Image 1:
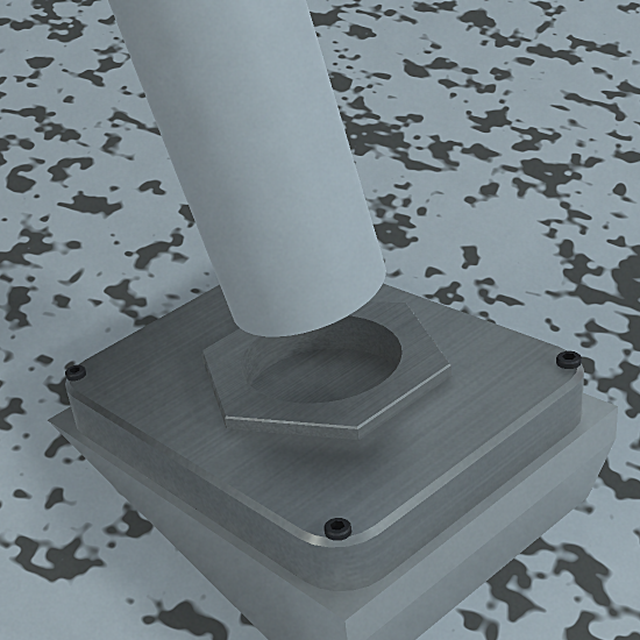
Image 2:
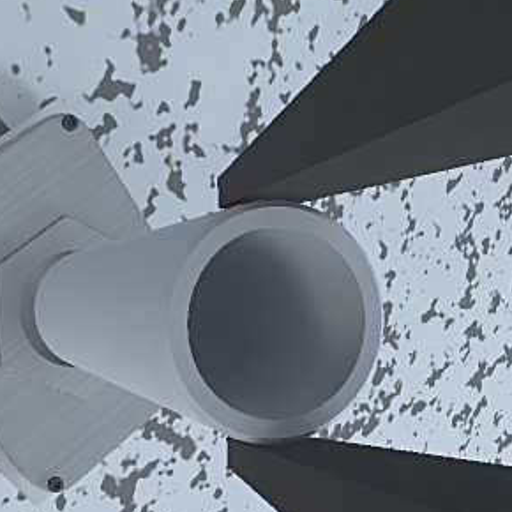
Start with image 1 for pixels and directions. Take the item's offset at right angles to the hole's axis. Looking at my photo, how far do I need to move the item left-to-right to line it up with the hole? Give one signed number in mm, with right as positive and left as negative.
+1.1 mm
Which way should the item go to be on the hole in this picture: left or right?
right
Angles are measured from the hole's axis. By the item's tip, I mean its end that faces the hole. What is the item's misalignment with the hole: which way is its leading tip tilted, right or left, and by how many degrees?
Right, 11 degrees
